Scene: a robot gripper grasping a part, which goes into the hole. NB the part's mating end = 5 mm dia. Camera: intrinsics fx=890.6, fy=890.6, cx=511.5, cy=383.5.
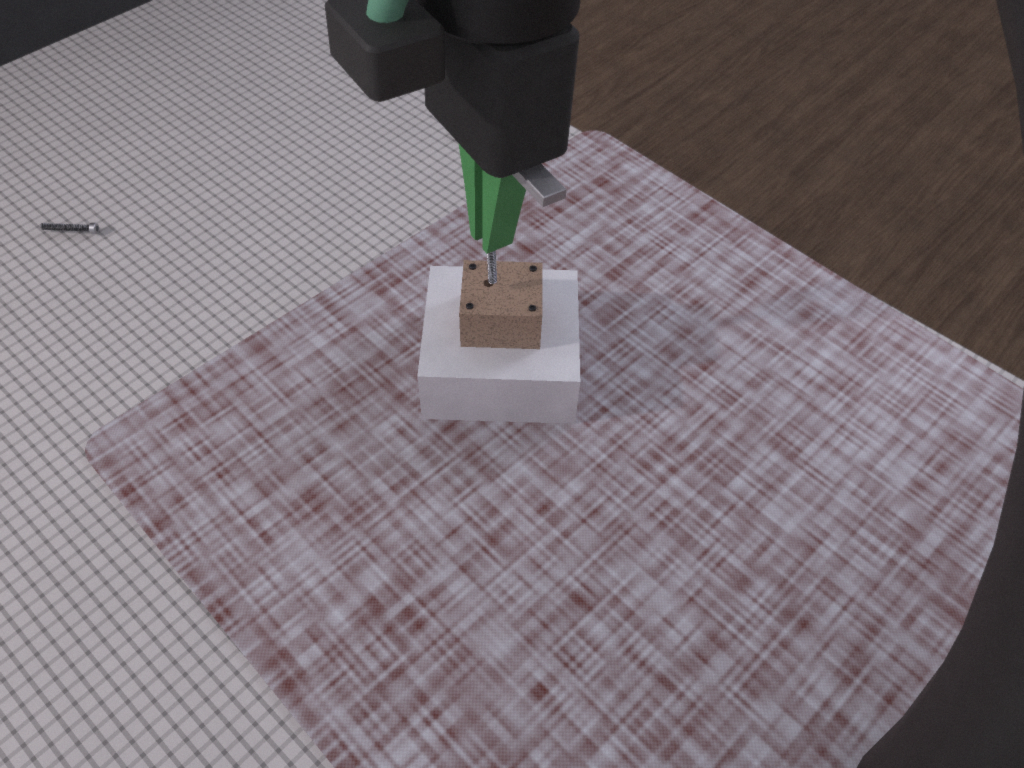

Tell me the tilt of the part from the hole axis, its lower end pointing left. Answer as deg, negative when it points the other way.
-2
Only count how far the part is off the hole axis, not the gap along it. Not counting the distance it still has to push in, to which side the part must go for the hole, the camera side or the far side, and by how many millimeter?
To the far side, 5.5 mm.
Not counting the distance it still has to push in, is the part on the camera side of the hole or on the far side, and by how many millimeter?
On the camera side, 5.5 mm.
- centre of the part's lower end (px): (492, 281)
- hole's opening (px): (488, 283)
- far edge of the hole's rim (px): (488, 279)
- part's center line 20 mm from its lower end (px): (491, 254)
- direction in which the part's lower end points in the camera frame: [0.02, 0.62, 0.79]
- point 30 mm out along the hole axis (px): (488, 243)
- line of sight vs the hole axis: 44 degrees
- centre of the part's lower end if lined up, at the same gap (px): (488, 274)
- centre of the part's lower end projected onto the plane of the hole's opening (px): (492, 290)
